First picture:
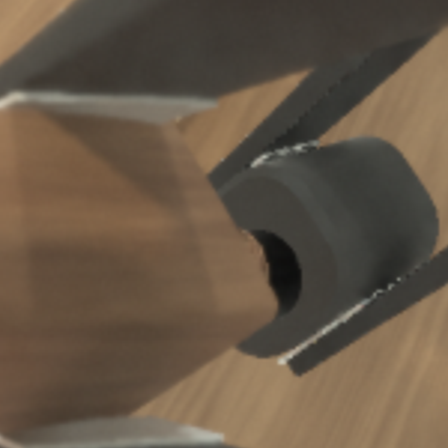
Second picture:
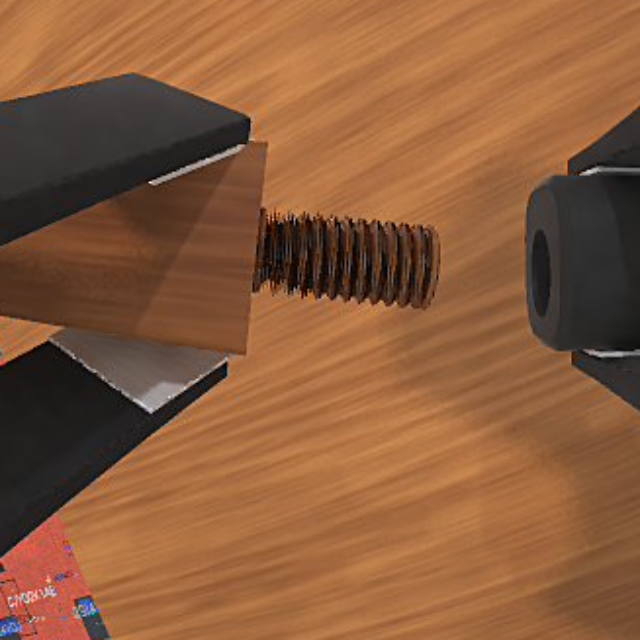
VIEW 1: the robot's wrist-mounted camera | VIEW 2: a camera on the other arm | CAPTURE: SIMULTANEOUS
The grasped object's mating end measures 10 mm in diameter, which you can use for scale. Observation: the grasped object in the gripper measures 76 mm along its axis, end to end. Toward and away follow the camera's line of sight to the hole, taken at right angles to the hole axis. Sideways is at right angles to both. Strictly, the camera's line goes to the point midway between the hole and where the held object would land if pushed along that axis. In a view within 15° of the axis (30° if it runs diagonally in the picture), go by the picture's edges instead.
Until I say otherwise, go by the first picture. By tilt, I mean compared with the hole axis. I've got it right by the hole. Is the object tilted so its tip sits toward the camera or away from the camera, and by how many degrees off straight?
Tip away from the camera, 8°
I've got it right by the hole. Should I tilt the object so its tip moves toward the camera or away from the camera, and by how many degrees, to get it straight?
Tip toward the camera, 8°
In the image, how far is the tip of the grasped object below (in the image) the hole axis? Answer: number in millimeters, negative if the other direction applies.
-1.9
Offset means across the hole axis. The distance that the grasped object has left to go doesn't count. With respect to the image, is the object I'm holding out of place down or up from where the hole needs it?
up
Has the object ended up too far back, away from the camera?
No
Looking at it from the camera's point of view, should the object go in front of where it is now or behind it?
behind
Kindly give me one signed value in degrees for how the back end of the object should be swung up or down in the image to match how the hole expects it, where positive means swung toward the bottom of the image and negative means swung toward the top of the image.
+9°
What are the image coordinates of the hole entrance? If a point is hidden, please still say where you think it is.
[261, 275]
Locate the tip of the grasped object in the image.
[228, 272]
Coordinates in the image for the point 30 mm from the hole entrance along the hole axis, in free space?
[124, 336]
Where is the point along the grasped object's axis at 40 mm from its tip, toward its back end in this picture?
[15, 275]
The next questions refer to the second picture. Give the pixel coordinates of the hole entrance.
[540, 273]
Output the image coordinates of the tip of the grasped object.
[429, 268]
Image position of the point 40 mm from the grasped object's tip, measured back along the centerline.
[76, 231]
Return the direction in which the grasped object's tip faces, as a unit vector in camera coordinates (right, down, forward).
[0.98, 0.10, 0.16]
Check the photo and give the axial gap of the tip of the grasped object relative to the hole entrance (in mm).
13.9 mm
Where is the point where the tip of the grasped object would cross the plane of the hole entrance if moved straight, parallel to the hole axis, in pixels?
[548, 265]
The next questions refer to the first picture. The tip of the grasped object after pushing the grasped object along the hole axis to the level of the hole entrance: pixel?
[284, 248]
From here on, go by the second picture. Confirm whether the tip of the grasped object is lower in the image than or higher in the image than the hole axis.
Higher
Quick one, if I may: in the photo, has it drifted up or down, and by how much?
Up, 0.9 mm
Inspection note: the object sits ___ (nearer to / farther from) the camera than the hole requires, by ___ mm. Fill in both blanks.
Nearer to, 4.6 mm
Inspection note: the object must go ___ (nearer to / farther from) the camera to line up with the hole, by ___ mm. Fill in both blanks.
Farther from, 4.6 mm
